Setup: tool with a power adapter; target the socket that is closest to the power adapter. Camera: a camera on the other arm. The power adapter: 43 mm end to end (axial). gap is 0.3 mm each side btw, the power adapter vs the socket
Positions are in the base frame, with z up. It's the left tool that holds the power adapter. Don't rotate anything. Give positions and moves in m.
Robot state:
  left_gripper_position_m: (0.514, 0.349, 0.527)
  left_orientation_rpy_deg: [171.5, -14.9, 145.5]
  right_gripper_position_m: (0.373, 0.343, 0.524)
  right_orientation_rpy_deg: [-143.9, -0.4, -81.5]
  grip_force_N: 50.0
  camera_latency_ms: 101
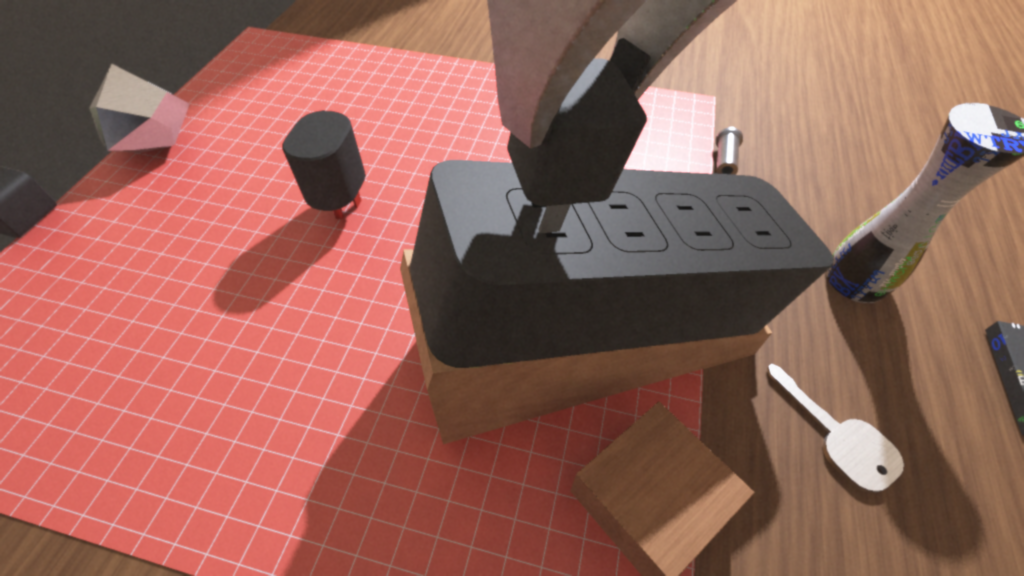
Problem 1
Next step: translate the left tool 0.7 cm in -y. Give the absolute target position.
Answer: (0.514, 0.342, 0.527)
